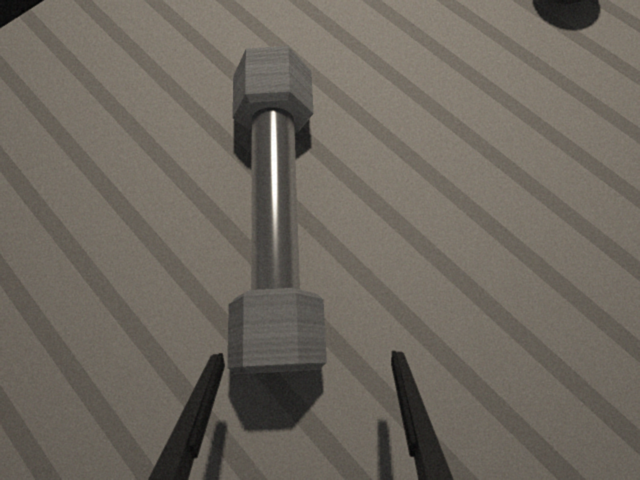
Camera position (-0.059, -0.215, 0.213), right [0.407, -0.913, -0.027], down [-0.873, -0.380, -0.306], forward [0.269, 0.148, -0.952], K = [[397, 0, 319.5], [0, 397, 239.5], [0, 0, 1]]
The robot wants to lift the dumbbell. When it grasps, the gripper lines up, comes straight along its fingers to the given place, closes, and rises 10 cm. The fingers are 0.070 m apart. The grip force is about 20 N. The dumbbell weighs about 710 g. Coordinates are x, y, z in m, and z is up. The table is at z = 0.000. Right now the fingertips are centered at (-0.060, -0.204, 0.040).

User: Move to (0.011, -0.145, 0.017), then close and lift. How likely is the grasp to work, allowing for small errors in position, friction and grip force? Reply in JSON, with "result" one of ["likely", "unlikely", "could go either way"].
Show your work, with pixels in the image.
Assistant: Open fingertips: (200, 191) and (328, 188)
Their height above the table: 0.017 m
Way in: clear.
The fingers overlap it by 0.025 m from their tips.
Width at the pads: 0.023 m
Once gripped, the pads press on it head-on.
Weight: about 710 g
Center of mass: (274, 201)
The pads can hold that.
Answer: {"result": "likely"}
